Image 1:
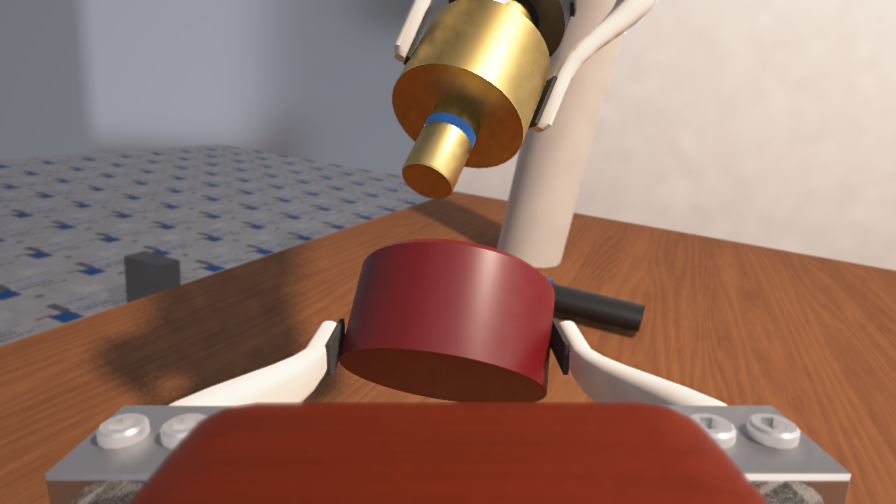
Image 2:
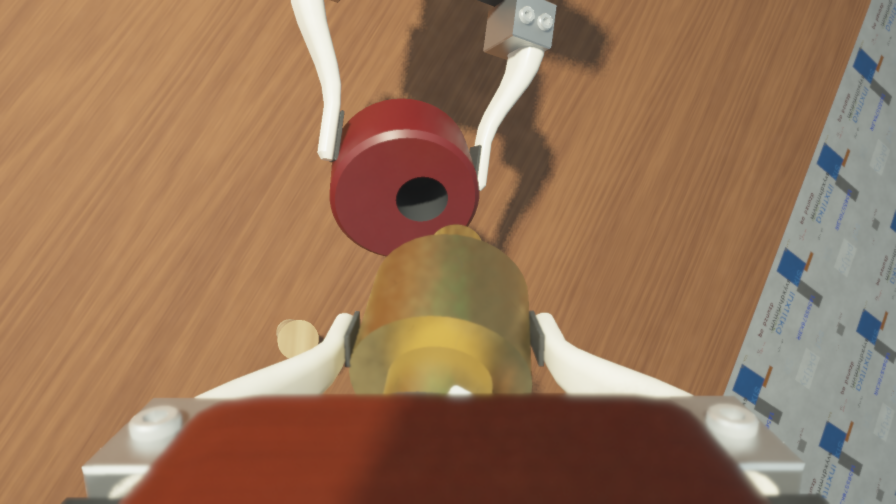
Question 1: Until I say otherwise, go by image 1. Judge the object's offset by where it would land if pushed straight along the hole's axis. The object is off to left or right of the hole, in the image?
Left
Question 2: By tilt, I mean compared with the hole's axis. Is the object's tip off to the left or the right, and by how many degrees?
The left, 12°
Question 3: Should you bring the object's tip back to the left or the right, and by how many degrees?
The right, 12°
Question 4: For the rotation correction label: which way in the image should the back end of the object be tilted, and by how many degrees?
Left, 12°
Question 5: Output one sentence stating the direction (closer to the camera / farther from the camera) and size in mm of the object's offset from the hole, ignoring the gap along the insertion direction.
The object is 1.7 mm closer to the camera.
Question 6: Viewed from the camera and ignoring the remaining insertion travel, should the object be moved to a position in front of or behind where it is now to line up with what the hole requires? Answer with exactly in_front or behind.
behind
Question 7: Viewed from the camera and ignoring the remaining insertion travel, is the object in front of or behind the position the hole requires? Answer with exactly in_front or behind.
in_front
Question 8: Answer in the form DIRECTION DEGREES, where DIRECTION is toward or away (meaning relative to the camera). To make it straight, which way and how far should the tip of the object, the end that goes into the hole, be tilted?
away 3
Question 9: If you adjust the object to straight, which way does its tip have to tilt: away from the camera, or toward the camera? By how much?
Away from the camera, 3 degrees
